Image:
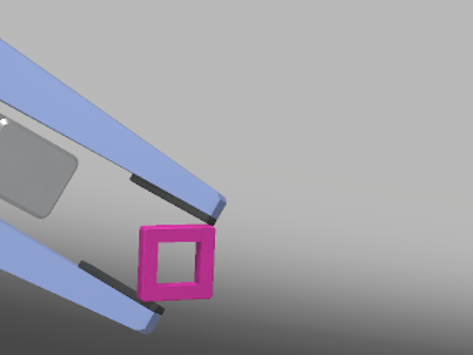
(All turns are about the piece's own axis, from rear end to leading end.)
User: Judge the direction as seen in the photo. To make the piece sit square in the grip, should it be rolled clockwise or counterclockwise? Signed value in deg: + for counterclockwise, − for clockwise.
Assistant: -29
